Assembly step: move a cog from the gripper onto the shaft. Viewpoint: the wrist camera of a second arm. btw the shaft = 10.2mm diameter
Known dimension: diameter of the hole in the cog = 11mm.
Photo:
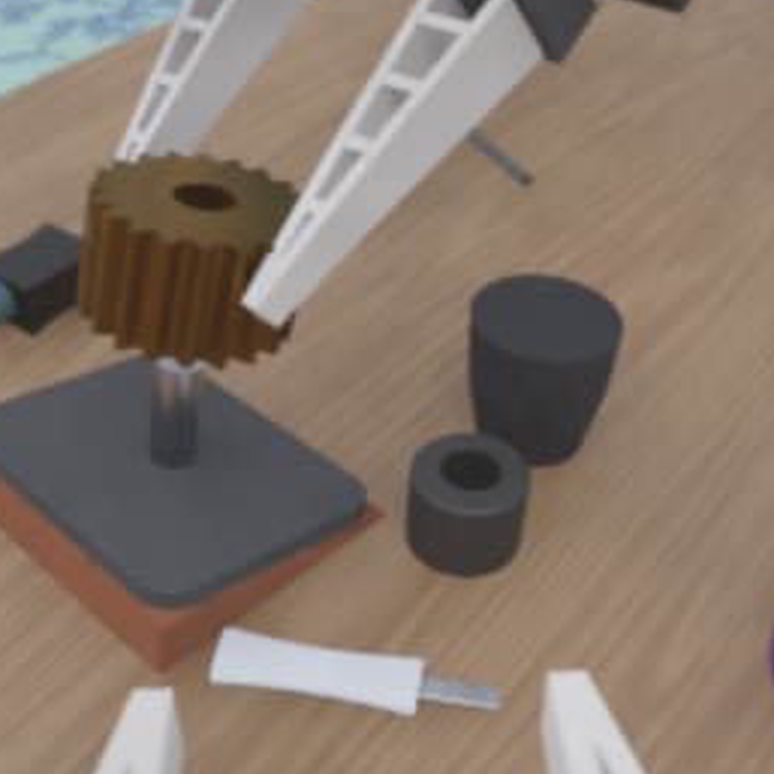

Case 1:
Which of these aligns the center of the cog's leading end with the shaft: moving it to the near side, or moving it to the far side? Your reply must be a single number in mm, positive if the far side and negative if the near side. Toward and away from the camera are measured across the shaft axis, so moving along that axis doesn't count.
+28.8

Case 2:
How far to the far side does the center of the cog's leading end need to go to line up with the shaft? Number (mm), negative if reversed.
+28.8

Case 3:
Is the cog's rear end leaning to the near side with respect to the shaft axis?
Yes

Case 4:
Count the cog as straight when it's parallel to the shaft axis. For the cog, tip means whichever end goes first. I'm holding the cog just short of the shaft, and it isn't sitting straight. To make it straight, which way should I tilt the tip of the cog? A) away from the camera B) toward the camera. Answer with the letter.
B

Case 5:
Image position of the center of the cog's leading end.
(185, 309)

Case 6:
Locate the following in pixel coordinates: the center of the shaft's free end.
(180, 360)

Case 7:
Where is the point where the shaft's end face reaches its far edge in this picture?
(181, 348)

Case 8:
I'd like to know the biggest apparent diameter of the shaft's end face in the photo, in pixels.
49

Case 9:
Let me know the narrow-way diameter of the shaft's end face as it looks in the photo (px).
24

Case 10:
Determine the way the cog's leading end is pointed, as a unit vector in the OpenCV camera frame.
[-0.22, 0.75, 0.62]

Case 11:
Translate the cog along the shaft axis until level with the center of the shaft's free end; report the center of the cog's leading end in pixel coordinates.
(173, 435)

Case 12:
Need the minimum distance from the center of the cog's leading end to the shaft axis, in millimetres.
28.8
